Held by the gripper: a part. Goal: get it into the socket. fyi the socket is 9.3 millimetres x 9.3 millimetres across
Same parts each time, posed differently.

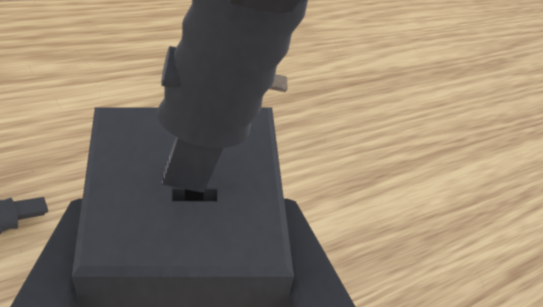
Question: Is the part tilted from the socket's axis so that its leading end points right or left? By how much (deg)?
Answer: left, 13°
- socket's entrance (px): (194, 182)
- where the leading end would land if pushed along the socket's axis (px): (184, 182)

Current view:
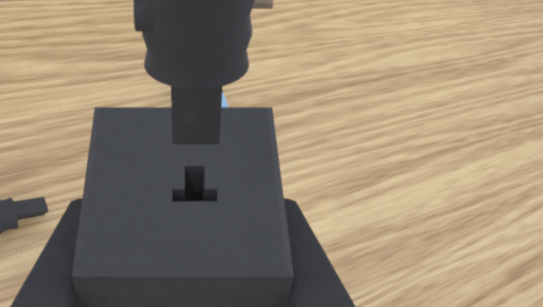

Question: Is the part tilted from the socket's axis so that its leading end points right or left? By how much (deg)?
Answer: 0°

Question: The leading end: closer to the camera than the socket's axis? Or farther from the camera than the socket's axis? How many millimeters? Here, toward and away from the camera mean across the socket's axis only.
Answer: 0.0 mm
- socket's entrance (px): (194, 182)
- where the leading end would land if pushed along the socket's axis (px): (194, 182)

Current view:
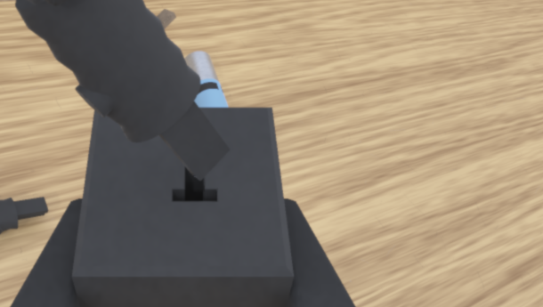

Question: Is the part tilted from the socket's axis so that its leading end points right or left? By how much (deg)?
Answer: right, 29°

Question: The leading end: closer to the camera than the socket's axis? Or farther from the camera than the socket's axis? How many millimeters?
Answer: farther, 0.8 mm
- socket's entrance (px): (194, 182)
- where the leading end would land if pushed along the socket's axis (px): (202, 180)

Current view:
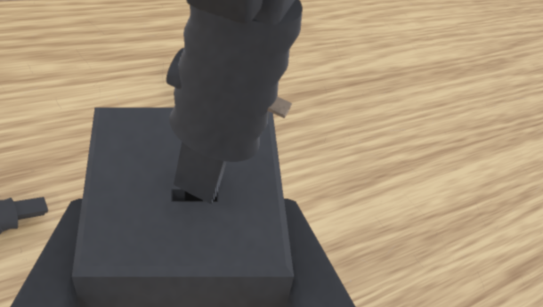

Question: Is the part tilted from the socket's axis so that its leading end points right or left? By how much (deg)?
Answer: left, 7°

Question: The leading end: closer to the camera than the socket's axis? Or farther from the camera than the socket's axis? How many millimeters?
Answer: closer, 0.9 mm
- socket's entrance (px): (194, 182)
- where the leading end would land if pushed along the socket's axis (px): (201, 186)

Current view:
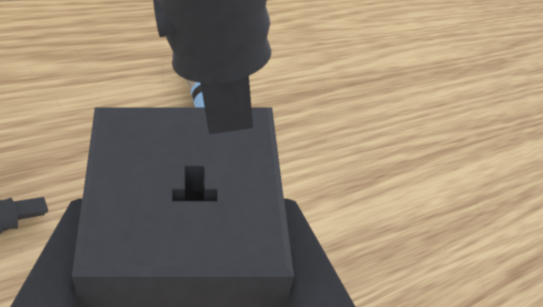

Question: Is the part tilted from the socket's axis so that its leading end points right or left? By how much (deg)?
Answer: right, 7°

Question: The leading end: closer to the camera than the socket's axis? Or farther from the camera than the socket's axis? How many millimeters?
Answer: farther, 6.2 mm
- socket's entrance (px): (194, 182)
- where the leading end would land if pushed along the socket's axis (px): (225, 161)

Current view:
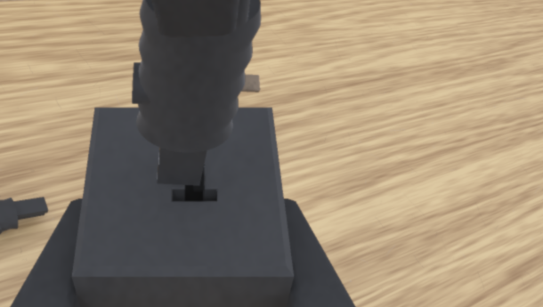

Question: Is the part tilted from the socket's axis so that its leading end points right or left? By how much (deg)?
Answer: left, 5°

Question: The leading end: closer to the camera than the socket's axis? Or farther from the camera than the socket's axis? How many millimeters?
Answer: farther, 1.2 mm
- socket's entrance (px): (194, 182)
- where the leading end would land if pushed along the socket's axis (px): (178, 178)

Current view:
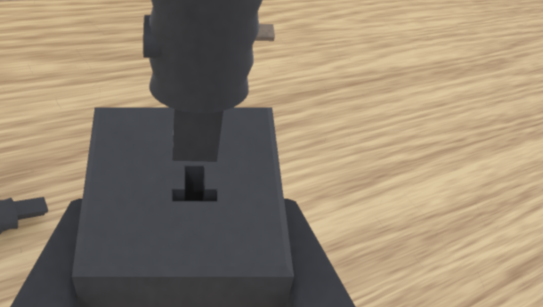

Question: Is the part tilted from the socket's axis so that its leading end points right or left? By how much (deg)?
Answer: left, 2°

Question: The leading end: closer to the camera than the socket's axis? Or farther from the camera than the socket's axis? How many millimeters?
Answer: farther, 1.3 mm
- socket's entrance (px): (194, 182)
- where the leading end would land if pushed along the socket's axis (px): (193, 177)

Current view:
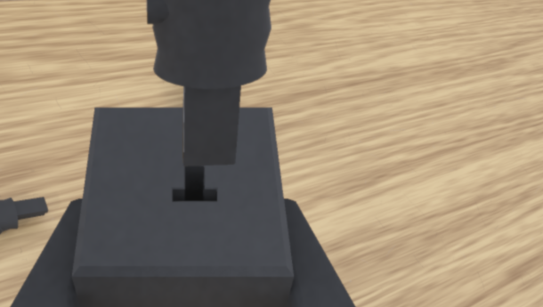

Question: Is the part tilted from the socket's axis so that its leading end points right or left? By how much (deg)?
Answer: 0°

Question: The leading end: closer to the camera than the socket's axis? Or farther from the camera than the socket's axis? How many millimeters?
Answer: closer, 10.0 mm
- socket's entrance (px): (194, 182)
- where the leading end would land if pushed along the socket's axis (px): (203, 223)
